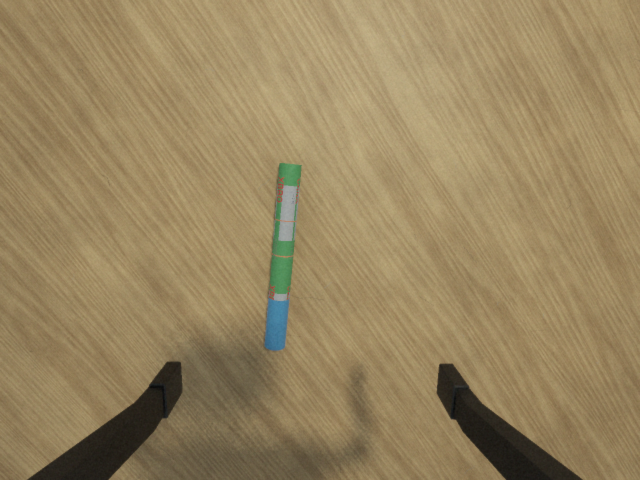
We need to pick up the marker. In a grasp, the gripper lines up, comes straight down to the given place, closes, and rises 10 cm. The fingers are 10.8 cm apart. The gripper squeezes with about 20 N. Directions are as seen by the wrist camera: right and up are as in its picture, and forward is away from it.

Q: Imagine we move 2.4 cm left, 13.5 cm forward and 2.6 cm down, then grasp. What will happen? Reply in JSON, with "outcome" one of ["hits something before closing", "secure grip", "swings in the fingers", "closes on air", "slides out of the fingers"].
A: {"outcome": "secure grip"}
